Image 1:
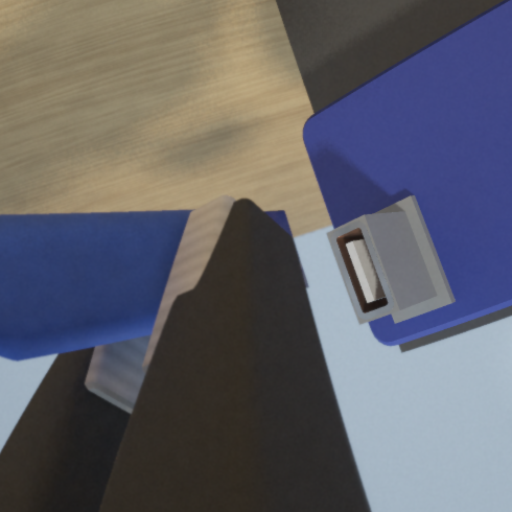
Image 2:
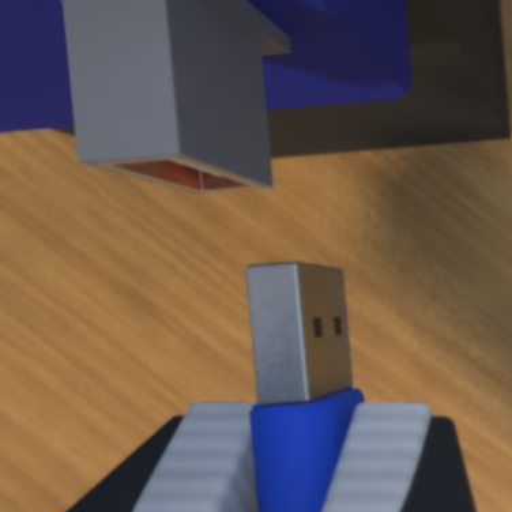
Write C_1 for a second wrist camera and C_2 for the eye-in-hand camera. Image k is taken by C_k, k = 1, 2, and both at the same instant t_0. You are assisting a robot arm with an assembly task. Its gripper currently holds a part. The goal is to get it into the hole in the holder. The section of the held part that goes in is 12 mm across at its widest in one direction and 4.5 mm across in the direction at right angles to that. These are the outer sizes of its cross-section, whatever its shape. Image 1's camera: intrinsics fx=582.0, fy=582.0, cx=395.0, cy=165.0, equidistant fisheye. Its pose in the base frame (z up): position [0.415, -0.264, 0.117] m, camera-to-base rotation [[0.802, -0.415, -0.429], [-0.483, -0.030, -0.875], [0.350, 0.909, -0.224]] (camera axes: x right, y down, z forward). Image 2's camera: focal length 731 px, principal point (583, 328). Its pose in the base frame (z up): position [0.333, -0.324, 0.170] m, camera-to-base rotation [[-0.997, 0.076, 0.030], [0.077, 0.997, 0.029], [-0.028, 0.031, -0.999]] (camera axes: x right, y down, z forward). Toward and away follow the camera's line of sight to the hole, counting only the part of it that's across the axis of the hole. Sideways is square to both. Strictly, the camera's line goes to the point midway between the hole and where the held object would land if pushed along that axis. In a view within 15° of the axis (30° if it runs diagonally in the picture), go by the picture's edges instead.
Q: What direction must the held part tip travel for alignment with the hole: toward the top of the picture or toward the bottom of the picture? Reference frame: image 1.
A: down
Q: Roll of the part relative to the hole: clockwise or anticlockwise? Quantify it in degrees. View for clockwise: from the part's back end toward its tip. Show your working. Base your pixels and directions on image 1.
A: Across its tip, its midline runs from (274, 214) to (299, 292)
Matched to the hole, that would run from (274, 214) to (300, 291)
So it's rolled about 2° clockwise
So: 2° clockwise
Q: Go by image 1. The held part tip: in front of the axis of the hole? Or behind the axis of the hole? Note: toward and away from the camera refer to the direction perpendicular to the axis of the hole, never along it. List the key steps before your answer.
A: Image 1: tip at (286, 253), hole at (361, 270)
Image 2: tip at (298, 266), hole at (187, 176)
Let g be the gap along the axis, d the offset away from image 1's camera, and s the offset downward in image 1
s ≈ -4.6 mm
In image 1 it looks 10.1 mm out along the axis: 0.55 g + 0.84 d + 0.04 s = 10.1
In image 2 it looks 8.0 mm out along the axis: 0.98 g - 0.06 d - 0.18 s = 8.0
Solving: g = 7.8 mm, d = 7.2 mm
So: behind
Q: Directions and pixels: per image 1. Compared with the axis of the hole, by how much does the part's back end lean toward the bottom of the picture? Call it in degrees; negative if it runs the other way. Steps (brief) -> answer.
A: Tip at (286, 253)
30 mm back along its center line: (114, 275)
If it were straight, that would be at (114, 275)
The difference has a component of 0.0 px toward the bottom of the picture
At about 9.23 px/mm, that's 0.0 / 9.23 = 0.0 mm
Its back end leans asin(0.0 / 30) = 0° that way
So: 0
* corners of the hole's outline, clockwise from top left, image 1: (335, 238), (360, 226), (389, 304), (363, 314)
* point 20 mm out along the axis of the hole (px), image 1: (274, 290)
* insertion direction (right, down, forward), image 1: [0.48, 0.03, 0.88]
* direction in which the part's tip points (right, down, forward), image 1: [0.48, 0.03, 0.88]
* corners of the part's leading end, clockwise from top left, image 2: (243, 264), (297, 260), (344, 268), (299, 271)
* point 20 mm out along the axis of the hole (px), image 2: (209, 413)
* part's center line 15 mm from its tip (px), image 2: (312, 428)
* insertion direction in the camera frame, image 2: [-0.08, -1.00, -0.03]
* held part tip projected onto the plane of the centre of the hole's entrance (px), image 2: (290, 181)
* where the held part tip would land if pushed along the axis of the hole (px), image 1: (318, 248)
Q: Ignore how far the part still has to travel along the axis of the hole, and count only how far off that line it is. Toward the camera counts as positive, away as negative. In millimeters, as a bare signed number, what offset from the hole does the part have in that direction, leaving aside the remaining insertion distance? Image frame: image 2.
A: -2.6
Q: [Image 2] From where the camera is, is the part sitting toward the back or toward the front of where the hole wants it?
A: back
